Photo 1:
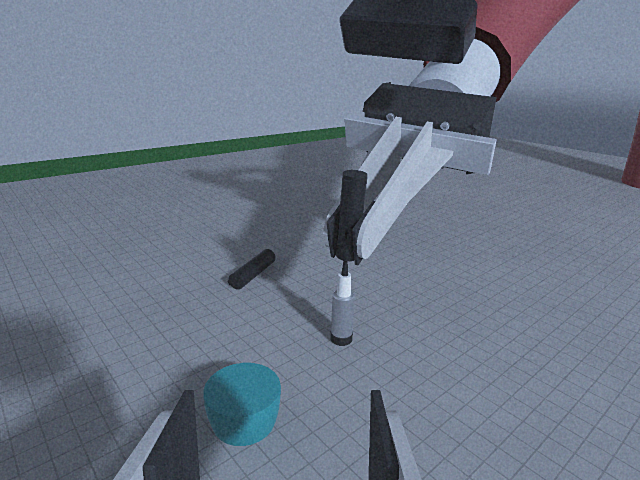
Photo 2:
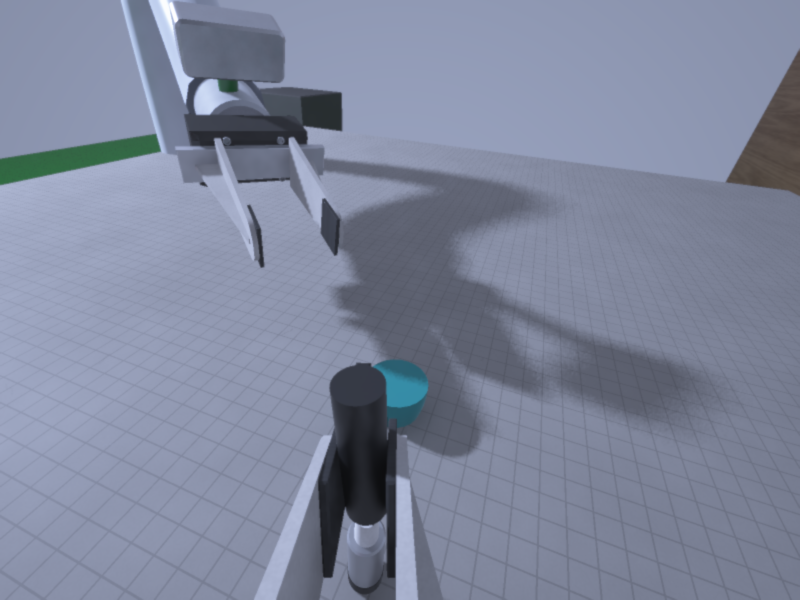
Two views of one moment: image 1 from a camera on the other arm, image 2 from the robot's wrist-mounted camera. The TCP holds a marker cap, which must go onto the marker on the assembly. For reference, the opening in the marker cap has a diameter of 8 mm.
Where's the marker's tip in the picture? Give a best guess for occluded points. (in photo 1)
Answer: (345, 261)
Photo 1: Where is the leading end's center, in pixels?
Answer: (347, 256)
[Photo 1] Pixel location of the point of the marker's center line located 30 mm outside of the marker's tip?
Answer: (348, 205)
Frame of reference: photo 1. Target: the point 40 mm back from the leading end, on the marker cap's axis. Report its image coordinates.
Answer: (354, 180)
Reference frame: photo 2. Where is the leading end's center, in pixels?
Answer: (367, 503)
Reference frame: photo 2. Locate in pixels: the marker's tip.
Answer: (367, 501)
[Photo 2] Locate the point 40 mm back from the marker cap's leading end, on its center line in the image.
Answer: (358, 396)
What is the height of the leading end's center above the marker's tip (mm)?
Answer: 2.4 mm
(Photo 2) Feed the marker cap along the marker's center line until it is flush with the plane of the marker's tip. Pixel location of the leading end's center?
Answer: (367, 508)
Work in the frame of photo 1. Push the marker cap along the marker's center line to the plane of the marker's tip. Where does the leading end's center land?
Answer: (346, 260)
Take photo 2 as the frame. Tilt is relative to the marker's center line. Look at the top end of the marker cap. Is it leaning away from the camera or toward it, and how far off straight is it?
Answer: Away from the camera, 2 degrees
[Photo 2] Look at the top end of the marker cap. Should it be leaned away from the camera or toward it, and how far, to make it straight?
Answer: Toward the camera, 2 degrees
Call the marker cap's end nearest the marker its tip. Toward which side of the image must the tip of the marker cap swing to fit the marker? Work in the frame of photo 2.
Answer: Left
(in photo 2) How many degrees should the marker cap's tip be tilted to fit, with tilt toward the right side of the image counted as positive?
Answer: -3°
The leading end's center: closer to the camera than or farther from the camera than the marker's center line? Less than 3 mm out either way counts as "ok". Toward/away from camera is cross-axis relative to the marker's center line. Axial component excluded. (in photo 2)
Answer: ok
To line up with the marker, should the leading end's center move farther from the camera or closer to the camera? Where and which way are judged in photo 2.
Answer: Farther
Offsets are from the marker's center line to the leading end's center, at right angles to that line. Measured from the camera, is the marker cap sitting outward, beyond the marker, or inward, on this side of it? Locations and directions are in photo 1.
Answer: Outward
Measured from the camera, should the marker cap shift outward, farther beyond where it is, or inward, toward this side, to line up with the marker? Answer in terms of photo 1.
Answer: Inward
